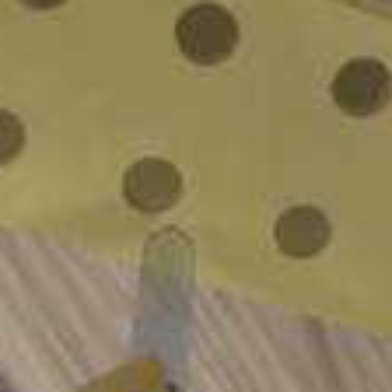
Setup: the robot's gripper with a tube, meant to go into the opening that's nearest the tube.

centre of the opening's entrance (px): (152, 186)
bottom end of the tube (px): (171, 228)
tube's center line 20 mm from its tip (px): (166, 282)
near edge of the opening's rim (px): (151, 157)
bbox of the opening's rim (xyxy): [121, 157, 183, 214]
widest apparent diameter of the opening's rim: 62 px
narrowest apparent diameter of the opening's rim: 57 px
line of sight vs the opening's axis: 21°
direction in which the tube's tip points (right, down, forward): [0.00, -0.46, 0.89]
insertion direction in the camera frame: [-0.07, -0.36, 0.93]
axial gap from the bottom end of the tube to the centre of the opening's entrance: 8 mm
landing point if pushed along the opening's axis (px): (171, 213)
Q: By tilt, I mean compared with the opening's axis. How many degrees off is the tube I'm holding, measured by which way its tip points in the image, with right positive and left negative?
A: 4°
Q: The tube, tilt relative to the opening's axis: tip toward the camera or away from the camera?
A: toward
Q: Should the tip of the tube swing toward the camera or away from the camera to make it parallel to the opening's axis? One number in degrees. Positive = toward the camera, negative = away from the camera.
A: -6
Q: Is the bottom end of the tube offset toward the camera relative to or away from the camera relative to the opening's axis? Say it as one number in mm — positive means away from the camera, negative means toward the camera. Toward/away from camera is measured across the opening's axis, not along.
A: 6
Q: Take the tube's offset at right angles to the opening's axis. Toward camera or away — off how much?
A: 6 mm away from the camera.
